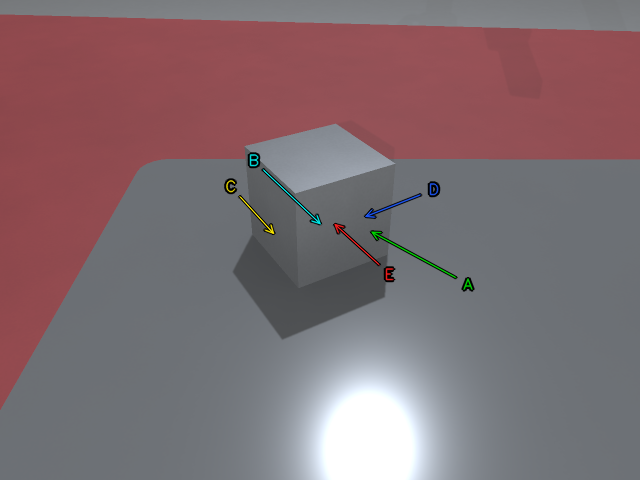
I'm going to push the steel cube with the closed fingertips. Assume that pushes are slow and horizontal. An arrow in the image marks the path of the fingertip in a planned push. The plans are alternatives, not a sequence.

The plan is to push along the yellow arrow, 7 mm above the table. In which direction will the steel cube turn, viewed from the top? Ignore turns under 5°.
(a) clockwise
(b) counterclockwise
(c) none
b

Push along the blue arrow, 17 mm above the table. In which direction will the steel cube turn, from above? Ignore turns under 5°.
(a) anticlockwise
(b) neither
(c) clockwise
c
